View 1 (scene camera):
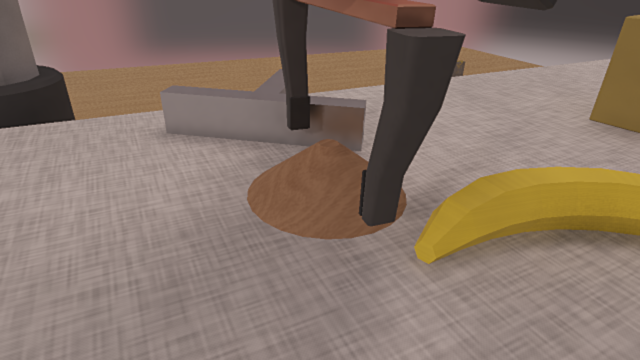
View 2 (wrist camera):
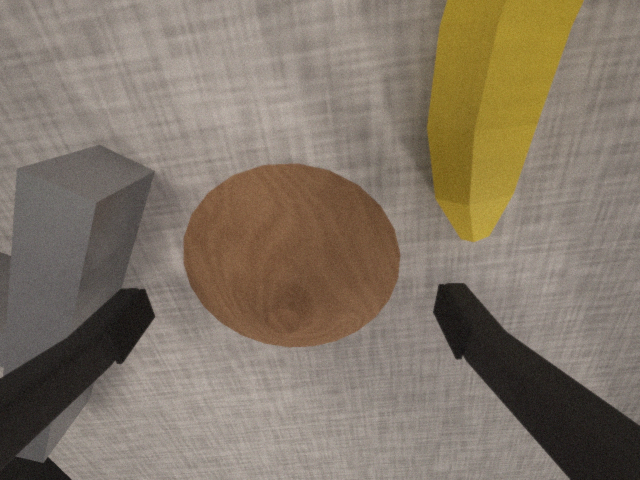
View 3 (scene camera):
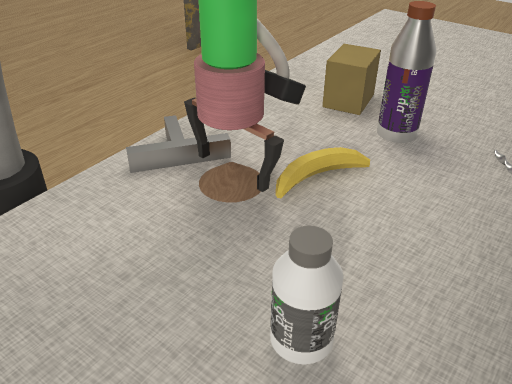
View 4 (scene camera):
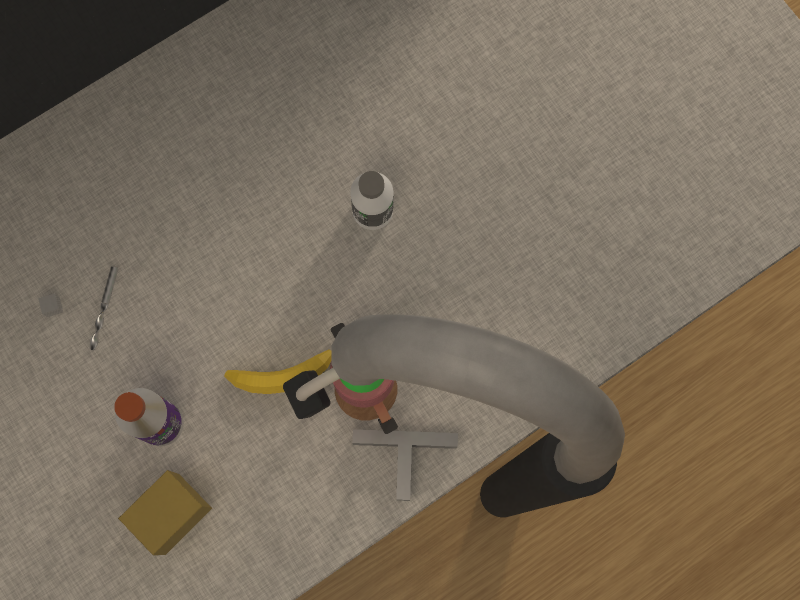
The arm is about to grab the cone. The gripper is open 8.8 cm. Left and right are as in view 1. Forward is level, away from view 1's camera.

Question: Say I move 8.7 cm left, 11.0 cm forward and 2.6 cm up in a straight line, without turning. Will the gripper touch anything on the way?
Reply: Yes
